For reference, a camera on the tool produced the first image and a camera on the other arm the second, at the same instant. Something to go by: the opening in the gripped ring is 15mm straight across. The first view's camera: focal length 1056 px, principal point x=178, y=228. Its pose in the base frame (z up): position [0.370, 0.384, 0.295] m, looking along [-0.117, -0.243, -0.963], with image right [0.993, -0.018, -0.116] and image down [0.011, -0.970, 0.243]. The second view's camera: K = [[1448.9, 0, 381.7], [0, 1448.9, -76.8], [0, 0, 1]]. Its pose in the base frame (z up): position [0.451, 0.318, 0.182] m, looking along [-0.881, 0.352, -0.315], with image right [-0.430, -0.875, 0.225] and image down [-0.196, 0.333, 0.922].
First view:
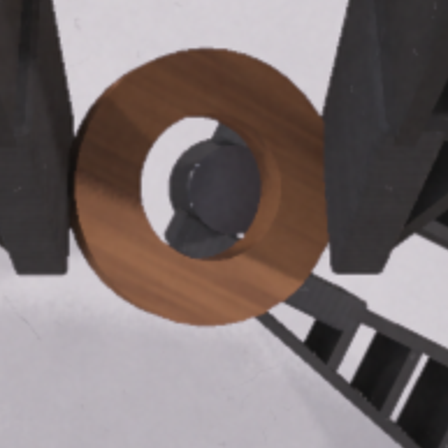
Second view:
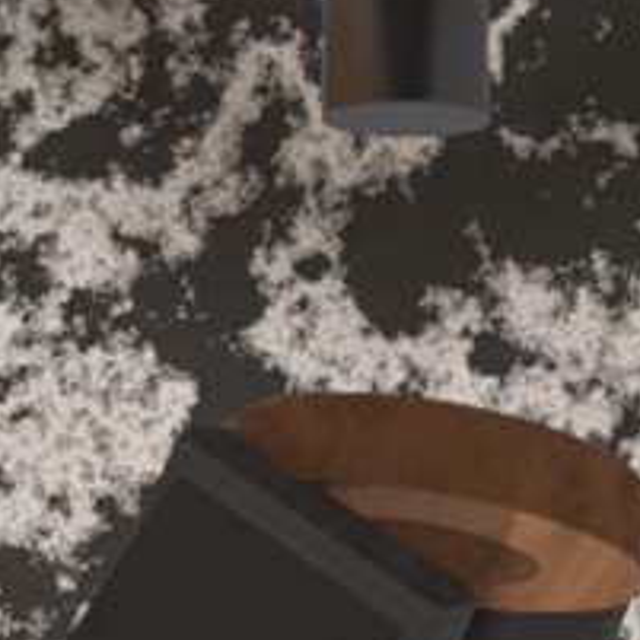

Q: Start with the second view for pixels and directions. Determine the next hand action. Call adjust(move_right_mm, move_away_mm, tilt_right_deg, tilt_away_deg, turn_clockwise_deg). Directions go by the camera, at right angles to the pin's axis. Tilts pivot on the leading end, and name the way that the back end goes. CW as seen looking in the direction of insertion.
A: adjust(-1.9, -5.0, 8, 16, 0)
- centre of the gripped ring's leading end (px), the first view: x=195, y=188
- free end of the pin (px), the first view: x=235, y=190
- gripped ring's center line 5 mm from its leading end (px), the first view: x=211, y=187
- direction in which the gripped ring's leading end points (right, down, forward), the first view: [-0.31, -0.03, 0.95]
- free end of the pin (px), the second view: x=405, y=120
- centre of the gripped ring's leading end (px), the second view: x=434, y=467
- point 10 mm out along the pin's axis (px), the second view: x=405, y=271
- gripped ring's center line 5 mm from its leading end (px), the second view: x=423, y=547
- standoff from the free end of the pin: 22.0 mm
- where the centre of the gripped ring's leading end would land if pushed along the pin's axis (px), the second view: x=433, y=135
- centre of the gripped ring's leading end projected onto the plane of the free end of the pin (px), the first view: x=192, y=187
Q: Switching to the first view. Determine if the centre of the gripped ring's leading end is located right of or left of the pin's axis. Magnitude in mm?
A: left, 5.4 mm
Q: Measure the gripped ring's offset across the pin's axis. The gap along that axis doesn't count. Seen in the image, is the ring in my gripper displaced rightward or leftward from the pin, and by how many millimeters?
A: Leftward, 5.4 mm
